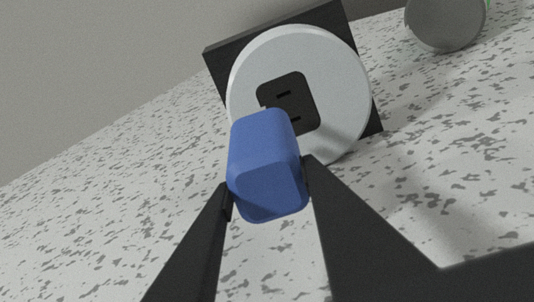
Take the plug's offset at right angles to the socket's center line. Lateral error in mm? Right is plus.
-11.9 mm
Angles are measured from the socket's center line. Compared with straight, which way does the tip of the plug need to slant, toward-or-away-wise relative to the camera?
Away from the camera
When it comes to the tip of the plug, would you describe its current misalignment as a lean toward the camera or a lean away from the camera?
Toward
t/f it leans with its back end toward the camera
false
